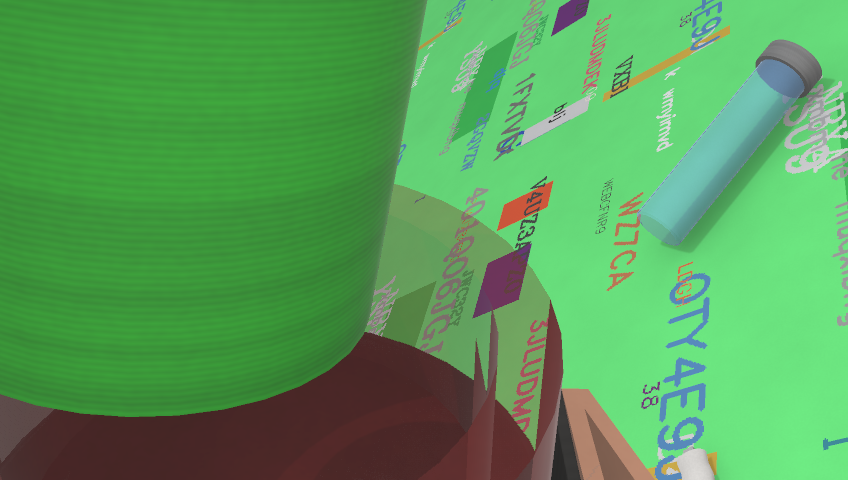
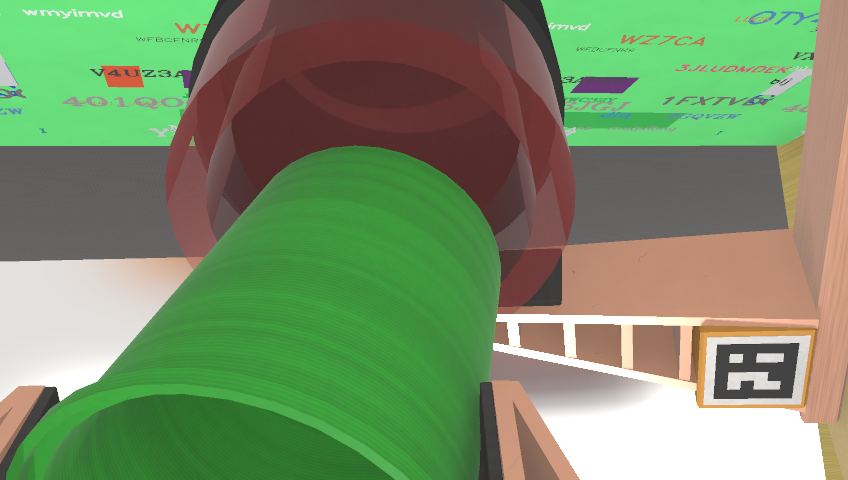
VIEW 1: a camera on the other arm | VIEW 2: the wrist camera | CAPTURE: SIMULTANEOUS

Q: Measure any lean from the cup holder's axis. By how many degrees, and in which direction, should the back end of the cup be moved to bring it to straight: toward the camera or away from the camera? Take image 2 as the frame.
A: 5°, away from the camera

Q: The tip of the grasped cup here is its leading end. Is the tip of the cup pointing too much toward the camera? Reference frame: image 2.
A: No

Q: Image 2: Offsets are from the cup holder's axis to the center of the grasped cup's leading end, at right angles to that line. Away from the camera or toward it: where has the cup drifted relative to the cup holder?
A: Away from it

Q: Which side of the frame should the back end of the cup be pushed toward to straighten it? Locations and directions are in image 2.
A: Right
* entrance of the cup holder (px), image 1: (235, 332)
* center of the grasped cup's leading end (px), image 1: (158, 289)
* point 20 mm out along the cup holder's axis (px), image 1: (204, 119)
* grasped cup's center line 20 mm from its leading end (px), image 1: (161, 50)
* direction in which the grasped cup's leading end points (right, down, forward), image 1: [-0.13, 0.90, 0.41]
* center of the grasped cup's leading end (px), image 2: (371, 264)
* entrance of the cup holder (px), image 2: (371, 210)
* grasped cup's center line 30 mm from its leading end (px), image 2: (307, 410)
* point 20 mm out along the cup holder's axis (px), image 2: (364, 308)
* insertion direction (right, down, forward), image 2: [-0.01, -0.60, 0.80]
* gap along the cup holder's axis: 3.9 mm
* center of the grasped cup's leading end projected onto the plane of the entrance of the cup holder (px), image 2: (372, 247)
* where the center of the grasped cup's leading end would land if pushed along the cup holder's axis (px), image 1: (165, 325)
